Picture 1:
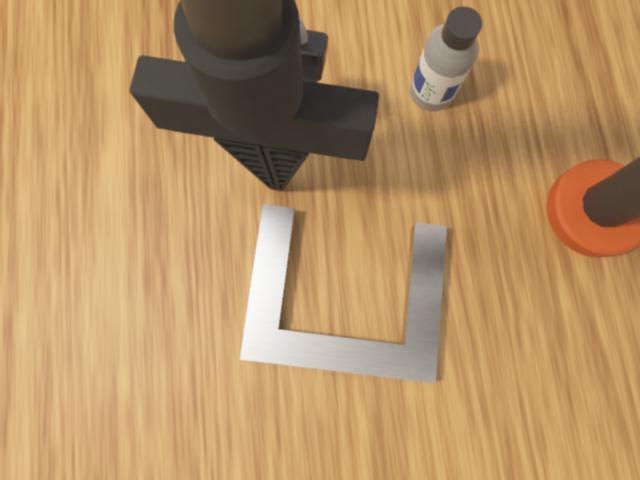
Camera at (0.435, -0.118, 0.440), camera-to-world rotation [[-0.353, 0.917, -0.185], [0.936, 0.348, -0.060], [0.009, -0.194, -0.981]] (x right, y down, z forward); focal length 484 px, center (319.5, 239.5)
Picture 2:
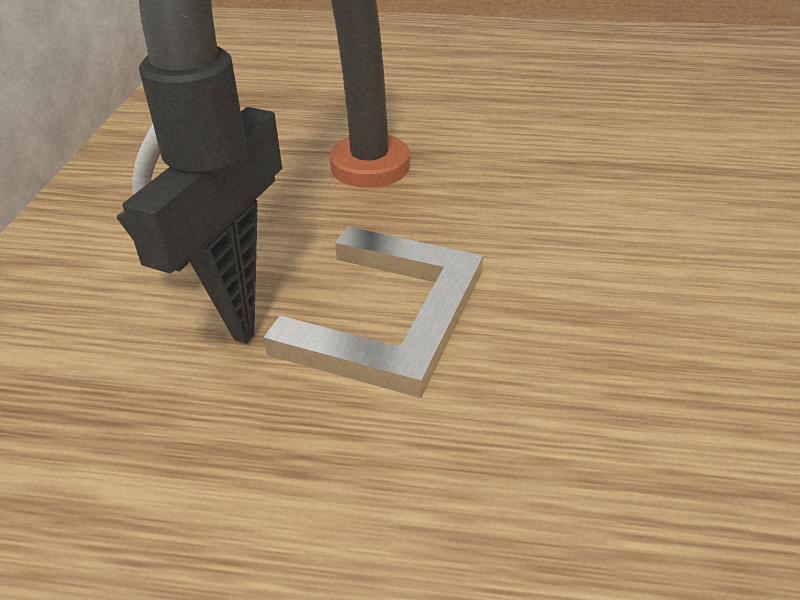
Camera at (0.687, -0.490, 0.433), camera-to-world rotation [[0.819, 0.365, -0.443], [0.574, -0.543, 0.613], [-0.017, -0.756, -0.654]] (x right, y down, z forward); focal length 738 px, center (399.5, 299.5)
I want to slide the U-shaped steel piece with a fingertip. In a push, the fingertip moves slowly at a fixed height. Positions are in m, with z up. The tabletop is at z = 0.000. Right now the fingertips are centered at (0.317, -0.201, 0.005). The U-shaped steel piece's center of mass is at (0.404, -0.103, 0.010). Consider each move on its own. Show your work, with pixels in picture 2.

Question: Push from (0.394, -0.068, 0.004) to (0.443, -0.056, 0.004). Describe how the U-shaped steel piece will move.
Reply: Center of mass: (396, 306)
Path: (409, 286) to (463, 299)
Looking along the push, its line passes 0.036 m left of the center of mass.
Pushing on the left turns it clockwise.
Answer: It slides, and turns clockwise by about 10° (seen from above).

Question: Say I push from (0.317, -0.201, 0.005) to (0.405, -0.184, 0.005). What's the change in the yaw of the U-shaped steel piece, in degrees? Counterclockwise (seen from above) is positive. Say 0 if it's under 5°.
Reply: Center of mass: (396, 306)
Path: (244, 337) to (339, 367)
Looking along the push, its line passes 0.079 m right of the center of mass.
Pushing on the right turns it counterclockwise.
Answer: 23

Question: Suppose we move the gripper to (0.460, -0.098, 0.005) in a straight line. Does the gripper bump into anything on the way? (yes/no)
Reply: Path of the gripper's tip: (244, 337) to (454, 333)
Height above the table: 0.005 m to 0.005 m
After 0.019 m, a finger hits the U-shaped steel piece at (277, 318).
Answer: yes

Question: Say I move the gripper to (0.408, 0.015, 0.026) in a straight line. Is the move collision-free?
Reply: Path of the gripper's tip: (244, 337) to (471, 226)
Height above the table: 0.005 m to 0.026 m
After 0.031 m, a finger hits the U-shaped steel piece at (279, 315).
Answer: No.

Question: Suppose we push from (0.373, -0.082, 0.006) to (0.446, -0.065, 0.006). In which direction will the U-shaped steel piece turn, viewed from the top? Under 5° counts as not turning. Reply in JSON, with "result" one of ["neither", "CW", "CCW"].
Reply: Center of mass: (396, 306)
Path: (382, 284) to (461, 303)
Looking along the push, its line passes 0.028 m left of the center of mass.
Pushing on the left turns it clockwise.
Answer: {"result": "CW"}
